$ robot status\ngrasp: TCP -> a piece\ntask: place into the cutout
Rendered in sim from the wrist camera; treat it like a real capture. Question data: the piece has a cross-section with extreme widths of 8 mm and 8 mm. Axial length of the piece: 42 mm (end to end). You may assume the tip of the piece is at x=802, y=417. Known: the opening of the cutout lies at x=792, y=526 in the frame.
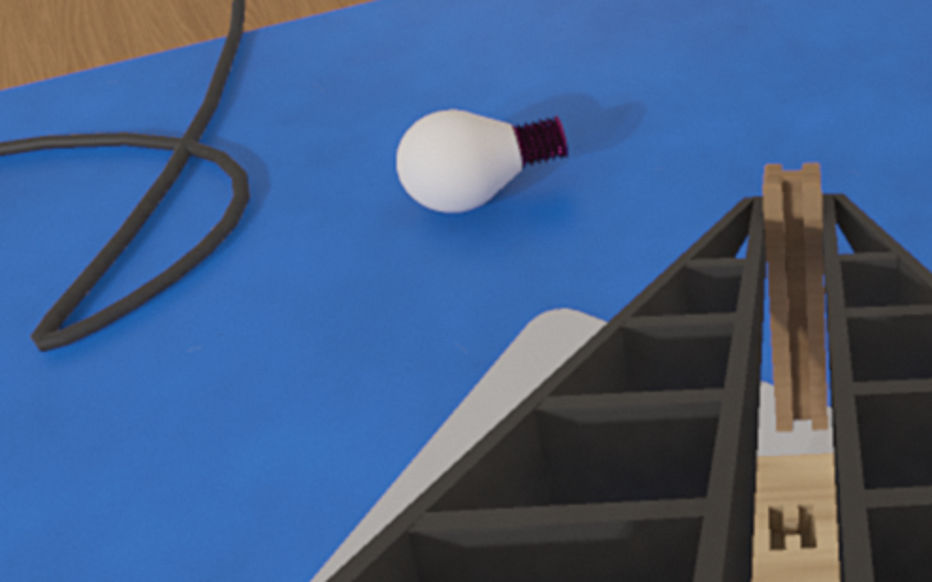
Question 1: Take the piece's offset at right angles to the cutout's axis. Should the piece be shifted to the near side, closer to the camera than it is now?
Yes
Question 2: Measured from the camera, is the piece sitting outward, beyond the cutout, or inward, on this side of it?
Outward
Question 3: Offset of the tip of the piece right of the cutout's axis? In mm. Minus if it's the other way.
-0.3
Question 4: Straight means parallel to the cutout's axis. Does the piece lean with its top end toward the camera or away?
away
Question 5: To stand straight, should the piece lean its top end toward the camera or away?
toward
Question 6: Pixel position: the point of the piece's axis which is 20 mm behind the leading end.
x=797, y=308
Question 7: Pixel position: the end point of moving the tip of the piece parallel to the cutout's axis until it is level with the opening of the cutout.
x=791, y=516
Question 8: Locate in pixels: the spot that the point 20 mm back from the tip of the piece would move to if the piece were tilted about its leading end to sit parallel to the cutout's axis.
x=810, y=338
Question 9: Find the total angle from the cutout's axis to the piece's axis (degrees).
19
